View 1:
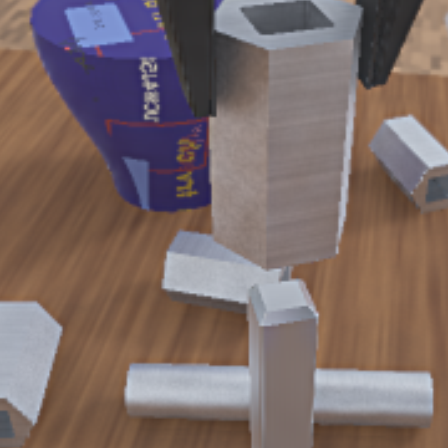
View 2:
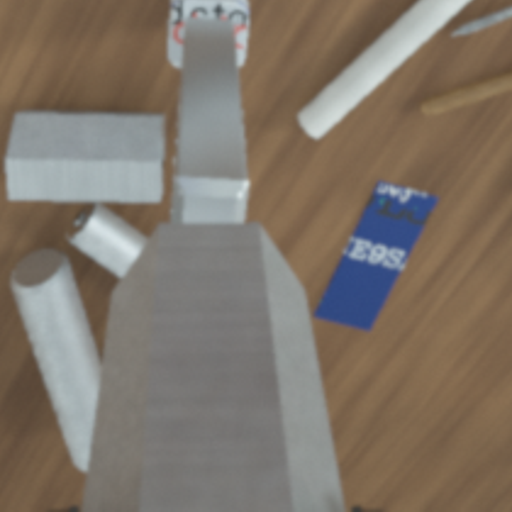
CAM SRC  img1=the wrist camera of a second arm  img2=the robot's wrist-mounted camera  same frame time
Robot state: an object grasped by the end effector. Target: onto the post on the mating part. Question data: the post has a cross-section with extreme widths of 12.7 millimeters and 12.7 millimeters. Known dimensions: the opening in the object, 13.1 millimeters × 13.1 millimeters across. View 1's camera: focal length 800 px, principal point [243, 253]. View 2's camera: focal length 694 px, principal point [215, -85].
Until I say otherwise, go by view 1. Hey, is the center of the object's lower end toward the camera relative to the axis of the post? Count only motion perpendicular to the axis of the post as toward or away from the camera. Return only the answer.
no
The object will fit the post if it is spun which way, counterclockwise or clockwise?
clockwise
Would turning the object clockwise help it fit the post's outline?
Yes.
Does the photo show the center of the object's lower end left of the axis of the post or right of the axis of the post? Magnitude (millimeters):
left, 0.6 mm
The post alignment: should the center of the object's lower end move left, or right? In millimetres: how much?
right, 0.6 mm
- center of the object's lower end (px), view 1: [280, 229]
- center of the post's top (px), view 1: [282, 295]
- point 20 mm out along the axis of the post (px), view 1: [283, 218]
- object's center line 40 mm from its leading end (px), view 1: [285, 38]
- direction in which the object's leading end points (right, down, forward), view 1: [0.01, 0.79, 0.61]
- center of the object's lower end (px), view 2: [208, 289]
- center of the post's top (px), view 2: [208, 217]
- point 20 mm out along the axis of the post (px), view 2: [208, 319]
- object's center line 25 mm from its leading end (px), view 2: [212, 472]
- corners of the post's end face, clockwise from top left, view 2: [179, 190], [242, 194], [236, 244], [175, 241]
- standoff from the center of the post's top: 16.3 mm
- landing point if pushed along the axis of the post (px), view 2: [208, 210]
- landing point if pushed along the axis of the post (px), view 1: [279, 290]
